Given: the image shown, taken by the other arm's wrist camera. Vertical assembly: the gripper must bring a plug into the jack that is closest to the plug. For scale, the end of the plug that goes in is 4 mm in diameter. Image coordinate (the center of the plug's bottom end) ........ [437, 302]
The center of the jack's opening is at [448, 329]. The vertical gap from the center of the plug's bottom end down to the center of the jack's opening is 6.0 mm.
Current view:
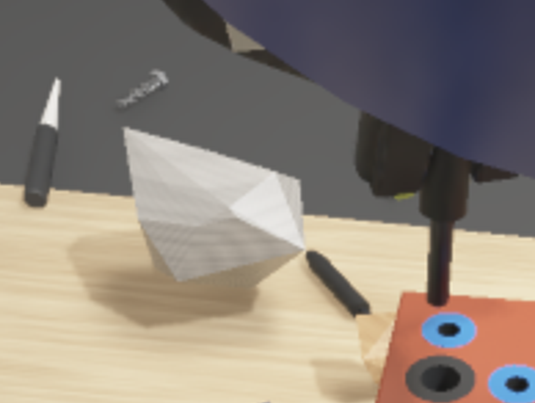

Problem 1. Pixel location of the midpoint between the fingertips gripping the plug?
[441, 162]
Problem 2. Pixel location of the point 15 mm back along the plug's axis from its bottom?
[441, 226]
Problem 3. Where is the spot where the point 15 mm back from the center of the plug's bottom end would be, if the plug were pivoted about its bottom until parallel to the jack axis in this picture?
[435, 226]
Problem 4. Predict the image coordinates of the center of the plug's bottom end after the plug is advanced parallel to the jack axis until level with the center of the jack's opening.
[437, 330]
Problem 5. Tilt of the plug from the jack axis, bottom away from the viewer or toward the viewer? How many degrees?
Toward, 0.4°
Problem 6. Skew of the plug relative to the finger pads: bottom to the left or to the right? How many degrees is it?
Left, 3.8°
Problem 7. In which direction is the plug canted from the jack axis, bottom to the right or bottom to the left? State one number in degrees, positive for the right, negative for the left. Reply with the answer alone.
-3.8
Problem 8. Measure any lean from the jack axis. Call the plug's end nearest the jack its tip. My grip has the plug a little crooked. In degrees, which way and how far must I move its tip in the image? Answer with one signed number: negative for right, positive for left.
-3.8°
